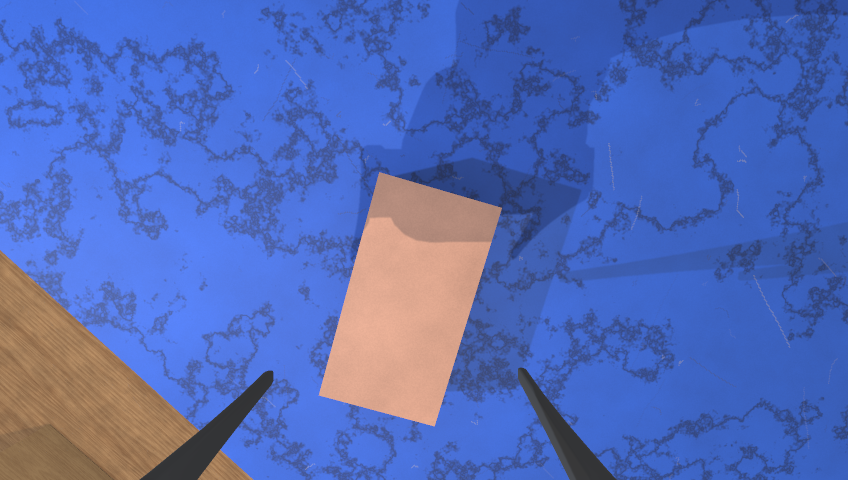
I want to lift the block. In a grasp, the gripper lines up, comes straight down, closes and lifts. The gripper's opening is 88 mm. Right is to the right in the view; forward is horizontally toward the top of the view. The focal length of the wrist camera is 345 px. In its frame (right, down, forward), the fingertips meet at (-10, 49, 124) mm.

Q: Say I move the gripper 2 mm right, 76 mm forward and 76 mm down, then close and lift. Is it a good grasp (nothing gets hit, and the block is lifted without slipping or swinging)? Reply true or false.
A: false
